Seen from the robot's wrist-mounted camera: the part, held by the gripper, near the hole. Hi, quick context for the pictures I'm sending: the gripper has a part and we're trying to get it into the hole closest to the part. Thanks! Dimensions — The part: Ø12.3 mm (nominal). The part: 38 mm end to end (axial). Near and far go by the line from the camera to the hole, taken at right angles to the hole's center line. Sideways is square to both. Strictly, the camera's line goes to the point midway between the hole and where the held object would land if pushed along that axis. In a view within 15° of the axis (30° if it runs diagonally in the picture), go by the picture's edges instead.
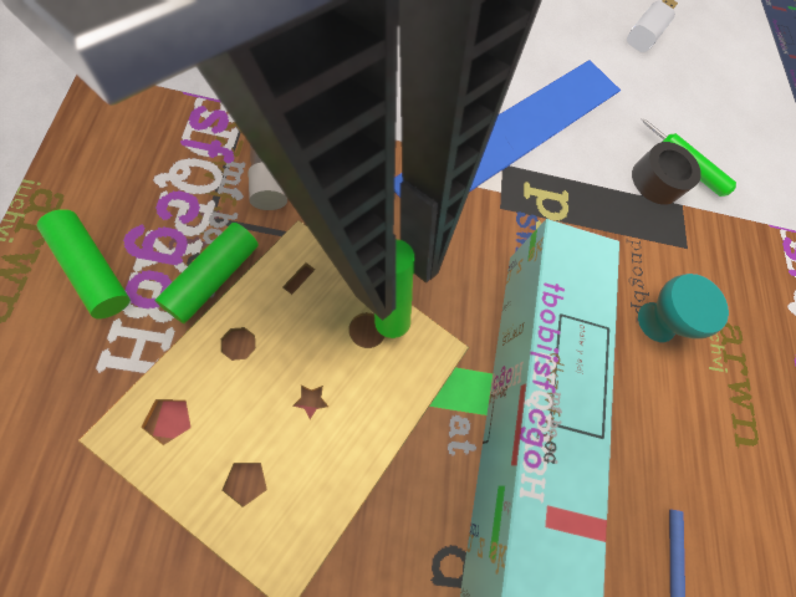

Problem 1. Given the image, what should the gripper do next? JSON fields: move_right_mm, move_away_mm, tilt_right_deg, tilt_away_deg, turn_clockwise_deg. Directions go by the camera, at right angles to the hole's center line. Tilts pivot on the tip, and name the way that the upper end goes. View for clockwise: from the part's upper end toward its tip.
{"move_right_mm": -6.8, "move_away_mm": -4.5, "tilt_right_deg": 14, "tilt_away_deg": -6, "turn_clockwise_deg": 0}
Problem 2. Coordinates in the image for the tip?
(393, 322)
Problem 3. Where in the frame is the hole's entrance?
(367, 330)
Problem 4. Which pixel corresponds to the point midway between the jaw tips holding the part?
(397, 285)
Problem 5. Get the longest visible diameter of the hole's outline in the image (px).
37 px
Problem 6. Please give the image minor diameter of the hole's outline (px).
35 px
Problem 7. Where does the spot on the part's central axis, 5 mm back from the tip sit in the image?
(392, 314)
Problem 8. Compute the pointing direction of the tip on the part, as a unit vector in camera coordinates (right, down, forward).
[0.00, 0.53, 0.85]
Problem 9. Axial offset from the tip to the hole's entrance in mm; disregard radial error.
6.5 mm
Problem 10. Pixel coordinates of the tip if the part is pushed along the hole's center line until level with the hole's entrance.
(389, 327)
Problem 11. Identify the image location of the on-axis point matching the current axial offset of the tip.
(369, 324)
